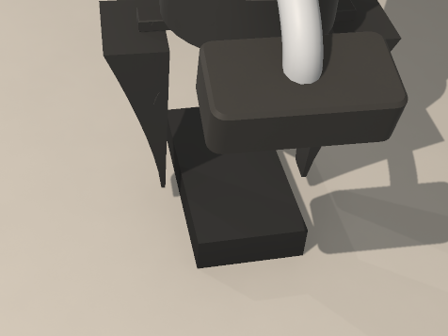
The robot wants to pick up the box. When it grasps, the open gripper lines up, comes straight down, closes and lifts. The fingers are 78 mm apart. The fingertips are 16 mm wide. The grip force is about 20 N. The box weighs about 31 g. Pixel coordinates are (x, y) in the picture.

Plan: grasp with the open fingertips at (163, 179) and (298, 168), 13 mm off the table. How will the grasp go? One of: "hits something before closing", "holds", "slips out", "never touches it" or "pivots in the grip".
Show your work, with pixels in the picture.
Way in: clear.
The fingers overlap it by 7 mm from their tips.
Width at the pads: 57 mm
Once gripped, the pads press on it head-on.
Weight: about 31 g
Center of mass: (229, 177), 0 mm horizontally from the middle of where it's gripped
The pads can hold that.
Answer: holds
